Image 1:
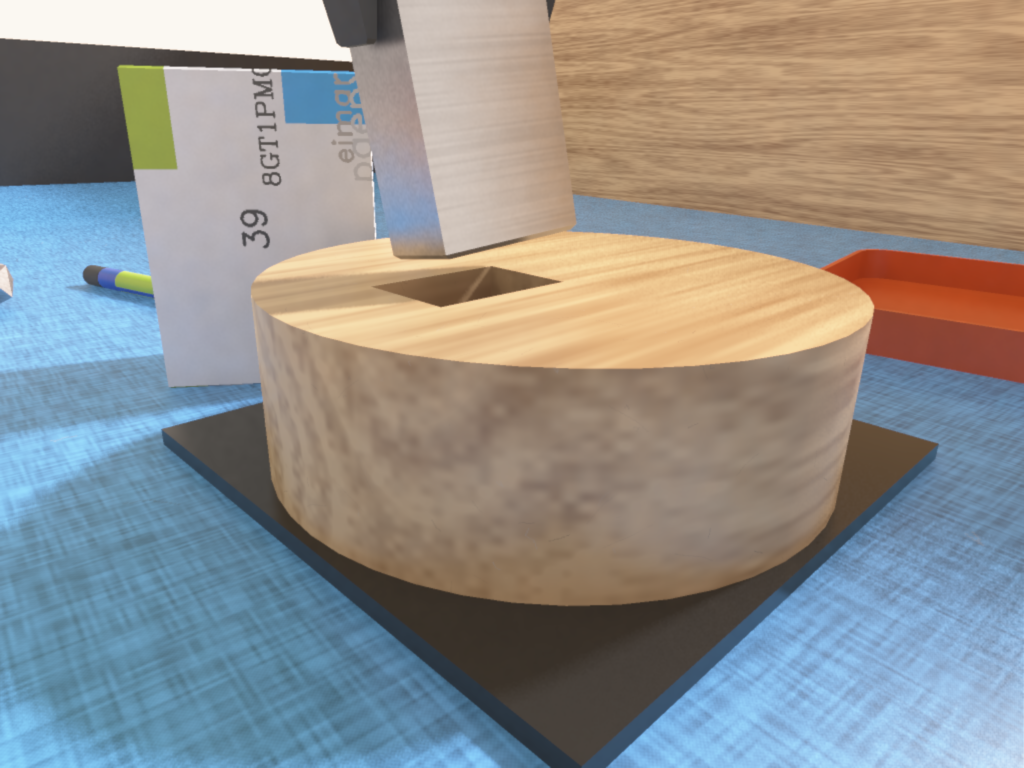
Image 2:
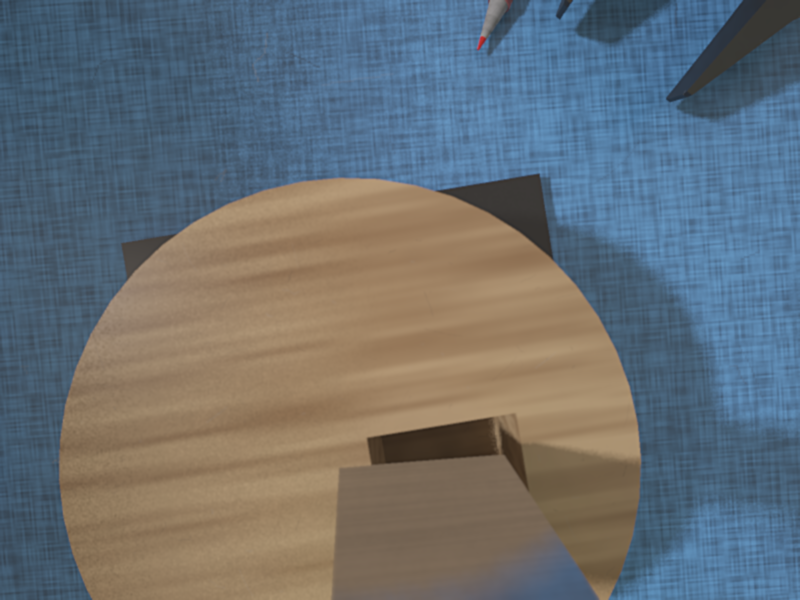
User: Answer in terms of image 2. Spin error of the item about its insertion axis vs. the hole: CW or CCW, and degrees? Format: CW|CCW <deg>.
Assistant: CW 8
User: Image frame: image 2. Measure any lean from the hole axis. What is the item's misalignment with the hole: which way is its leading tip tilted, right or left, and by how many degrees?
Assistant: Left, 5 degrees
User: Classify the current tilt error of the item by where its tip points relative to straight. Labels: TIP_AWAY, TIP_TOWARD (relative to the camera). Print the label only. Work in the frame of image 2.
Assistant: TIP_TOWARD
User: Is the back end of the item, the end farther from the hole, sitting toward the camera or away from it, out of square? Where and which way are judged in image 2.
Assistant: Away from it
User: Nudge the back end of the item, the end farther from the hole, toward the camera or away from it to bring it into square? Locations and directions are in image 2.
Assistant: Toward the camera
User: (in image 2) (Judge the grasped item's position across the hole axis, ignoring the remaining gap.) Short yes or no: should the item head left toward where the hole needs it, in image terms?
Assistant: No
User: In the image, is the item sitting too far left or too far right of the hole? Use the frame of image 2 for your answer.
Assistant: Left
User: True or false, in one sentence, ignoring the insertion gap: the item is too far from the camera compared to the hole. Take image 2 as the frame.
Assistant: True, it is too far from the camera.
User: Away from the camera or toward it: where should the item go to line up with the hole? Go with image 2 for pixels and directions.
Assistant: Toward it
